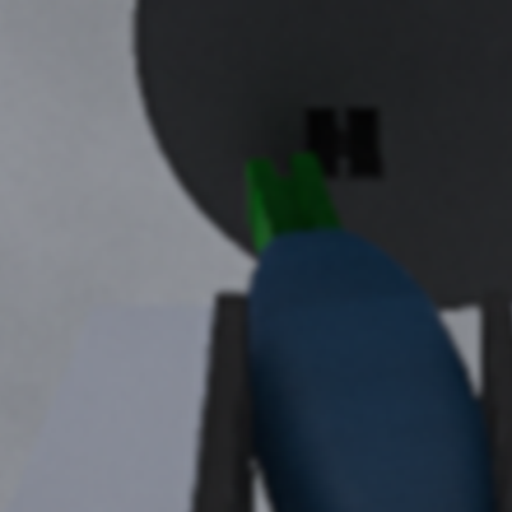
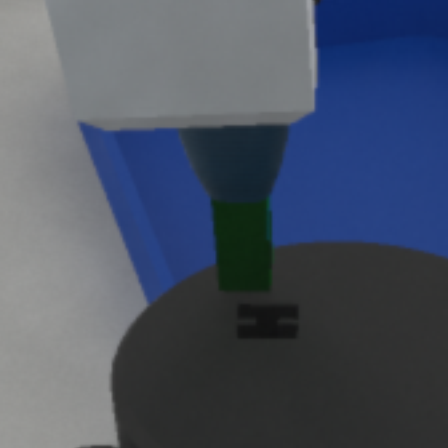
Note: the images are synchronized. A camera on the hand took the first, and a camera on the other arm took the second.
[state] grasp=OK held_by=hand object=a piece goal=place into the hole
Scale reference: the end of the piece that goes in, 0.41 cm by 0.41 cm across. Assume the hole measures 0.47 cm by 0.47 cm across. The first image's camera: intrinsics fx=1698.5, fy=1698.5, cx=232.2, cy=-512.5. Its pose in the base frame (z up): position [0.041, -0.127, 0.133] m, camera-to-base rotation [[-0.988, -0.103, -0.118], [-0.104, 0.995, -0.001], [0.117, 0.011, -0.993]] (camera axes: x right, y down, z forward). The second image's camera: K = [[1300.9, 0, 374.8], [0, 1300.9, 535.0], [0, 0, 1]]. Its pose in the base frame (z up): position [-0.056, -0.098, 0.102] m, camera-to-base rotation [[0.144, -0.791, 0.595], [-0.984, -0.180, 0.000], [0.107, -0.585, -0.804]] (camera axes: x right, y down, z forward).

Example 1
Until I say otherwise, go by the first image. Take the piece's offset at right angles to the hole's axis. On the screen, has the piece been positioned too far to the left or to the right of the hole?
It has been positioned too far to the left.

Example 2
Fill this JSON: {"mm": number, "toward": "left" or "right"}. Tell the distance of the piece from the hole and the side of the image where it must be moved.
{"mm": 3.8, "toward": "right"}

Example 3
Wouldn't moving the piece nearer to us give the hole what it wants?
Yes

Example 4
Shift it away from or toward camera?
Toward

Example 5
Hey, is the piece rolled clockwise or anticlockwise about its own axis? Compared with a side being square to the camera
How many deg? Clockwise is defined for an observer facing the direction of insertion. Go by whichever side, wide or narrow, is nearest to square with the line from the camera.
clockwise, 17°

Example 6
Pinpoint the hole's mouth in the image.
(342, 144)

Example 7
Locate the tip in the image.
(280, 186)

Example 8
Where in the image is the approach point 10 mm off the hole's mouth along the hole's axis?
(343, 229)

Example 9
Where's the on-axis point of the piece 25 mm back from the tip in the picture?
(371, 444)

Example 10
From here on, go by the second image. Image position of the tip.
(246, 274)

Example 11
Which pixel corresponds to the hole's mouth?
(267, 320)

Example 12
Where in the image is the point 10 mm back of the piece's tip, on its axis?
(240, 175)

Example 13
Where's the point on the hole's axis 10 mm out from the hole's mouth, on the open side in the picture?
(263, 206)

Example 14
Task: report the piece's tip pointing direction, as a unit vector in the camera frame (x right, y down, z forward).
[-0.03, 0.57, 0.82]

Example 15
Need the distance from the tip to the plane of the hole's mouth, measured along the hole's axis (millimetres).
1.7 mm

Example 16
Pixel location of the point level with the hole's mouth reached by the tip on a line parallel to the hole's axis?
(247, 292)

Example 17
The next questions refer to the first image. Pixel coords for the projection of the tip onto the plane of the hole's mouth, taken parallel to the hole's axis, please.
(281, 172)

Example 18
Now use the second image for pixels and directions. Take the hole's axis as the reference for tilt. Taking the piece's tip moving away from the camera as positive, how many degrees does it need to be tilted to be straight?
-12°

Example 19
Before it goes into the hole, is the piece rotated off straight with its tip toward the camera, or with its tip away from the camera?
It's rotated with its tip away from the camera.
